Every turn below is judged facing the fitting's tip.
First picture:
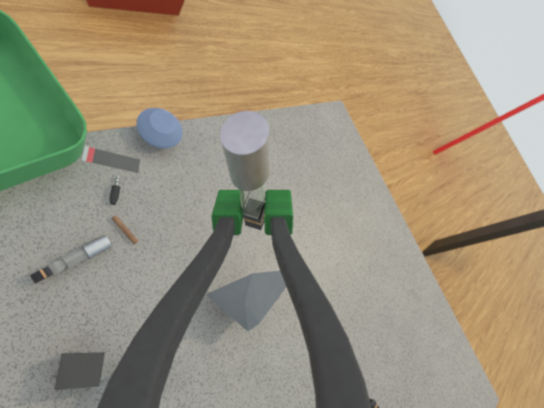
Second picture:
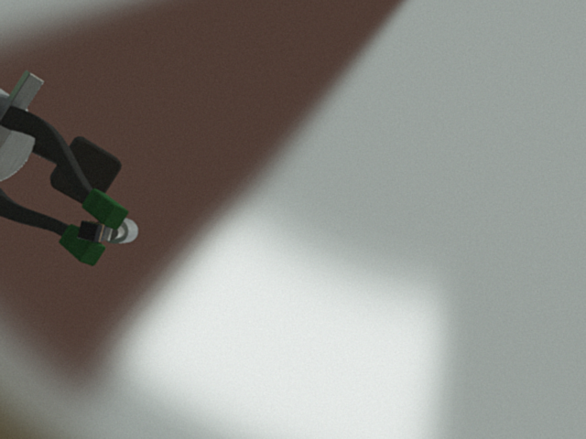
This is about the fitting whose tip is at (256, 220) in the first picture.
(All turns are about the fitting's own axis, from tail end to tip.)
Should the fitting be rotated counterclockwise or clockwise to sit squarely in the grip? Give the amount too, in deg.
clockwise, 18°
